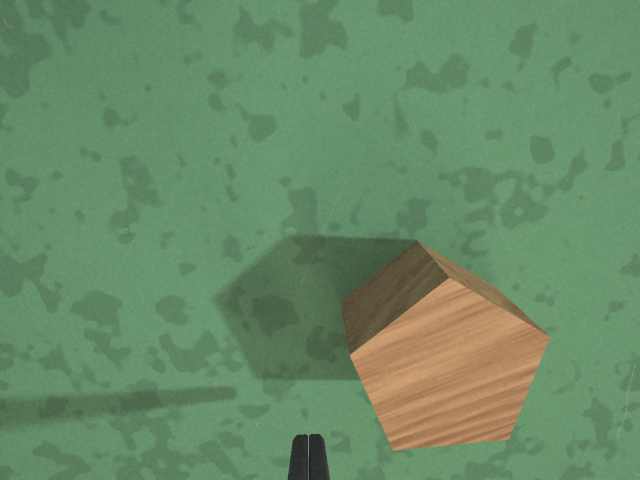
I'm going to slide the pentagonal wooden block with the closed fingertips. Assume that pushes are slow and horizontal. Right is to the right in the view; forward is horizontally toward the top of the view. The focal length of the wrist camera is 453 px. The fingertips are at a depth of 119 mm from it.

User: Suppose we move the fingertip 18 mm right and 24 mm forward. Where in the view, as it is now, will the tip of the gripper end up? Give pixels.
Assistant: [380, 356]

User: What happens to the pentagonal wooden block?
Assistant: It slides, and turns clockwise by about 15° (seen from above).

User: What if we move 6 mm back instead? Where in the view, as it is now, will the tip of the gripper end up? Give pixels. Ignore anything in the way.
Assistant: [308, 457]

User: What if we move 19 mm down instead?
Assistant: [308, 395]
